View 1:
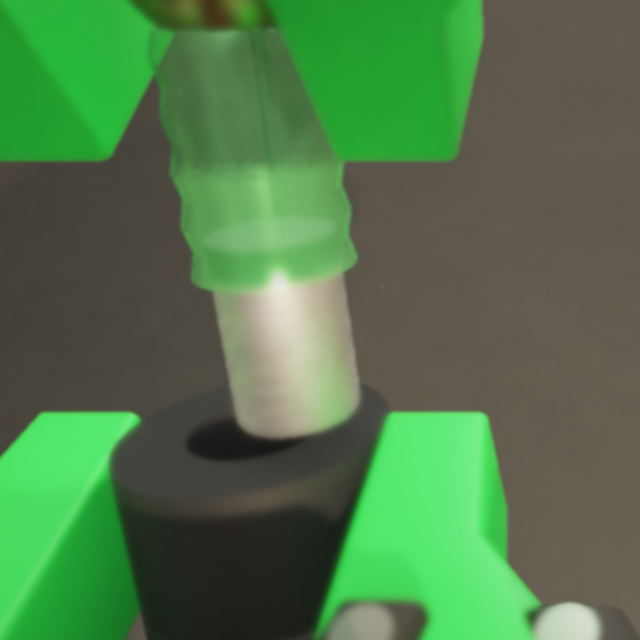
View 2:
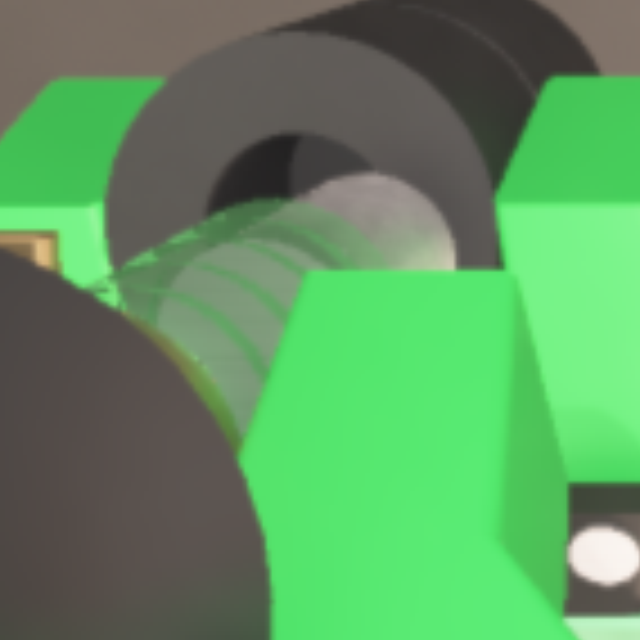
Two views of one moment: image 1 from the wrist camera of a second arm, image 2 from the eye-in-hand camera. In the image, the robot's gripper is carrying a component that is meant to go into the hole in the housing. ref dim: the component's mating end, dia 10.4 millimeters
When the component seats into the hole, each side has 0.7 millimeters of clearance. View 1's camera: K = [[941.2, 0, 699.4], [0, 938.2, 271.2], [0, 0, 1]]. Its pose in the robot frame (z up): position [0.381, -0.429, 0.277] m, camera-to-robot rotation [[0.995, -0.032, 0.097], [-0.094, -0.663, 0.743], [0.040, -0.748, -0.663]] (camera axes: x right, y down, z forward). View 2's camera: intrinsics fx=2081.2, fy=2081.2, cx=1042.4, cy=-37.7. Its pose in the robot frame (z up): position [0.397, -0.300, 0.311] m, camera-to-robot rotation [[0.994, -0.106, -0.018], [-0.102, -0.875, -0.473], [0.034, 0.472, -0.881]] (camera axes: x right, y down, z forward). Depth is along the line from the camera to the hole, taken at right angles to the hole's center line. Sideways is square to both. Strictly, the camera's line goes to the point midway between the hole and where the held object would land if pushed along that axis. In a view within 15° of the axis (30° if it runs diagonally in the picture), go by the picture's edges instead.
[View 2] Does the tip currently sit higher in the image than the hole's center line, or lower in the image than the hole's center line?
Lower

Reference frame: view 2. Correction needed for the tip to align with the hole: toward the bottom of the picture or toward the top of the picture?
Up

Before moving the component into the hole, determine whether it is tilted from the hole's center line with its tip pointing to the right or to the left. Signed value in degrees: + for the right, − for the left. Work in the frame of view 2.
0.5

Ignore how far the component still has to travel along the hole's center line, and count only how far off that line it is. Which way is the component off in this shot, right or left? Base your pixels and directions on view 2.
It's off to the right.

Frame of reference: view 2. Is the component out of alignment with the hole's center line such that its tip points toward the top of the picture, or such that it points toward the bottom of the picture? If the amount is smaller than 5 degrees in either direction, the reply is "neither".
neither

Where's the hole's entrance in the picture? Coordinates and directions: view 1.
(255, 429)

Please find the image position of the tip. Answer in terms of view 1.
(300, 411)

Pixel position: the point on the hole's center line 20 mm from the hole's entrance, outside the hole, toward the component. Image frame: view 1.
(221, 224)

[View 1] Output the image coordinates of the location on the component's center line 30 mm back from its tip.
(246, 80)

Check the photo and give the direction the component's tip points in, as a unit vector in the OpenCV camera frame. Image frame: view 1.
[0.01, 0.94, 0.33]

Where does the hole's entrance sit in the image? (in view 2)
(300, 227)

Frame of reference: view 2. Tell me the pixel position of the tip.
(370, 257)

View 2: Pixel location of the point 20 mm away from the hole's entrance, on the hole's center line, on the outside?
(158, 313)

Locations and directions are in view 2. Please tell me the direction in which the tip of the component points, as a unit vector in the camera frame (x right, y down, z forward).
[0.02, -0.10, 0.99]

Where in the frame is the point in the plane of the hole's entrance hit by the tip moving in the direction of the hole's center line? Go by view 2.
(384, 247)

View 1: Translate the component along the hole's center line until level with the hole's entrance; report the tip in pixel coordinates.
(304, 436)

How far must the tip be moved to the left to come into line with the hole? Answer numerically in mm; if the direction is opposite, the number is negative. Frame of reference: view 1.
4.0

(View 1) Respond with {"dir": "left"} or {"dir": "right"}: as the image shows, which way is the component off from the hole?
{"dir": "right"}

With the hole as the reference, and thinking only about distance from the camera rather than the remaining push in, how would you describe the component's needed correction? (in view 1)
Further from the camera
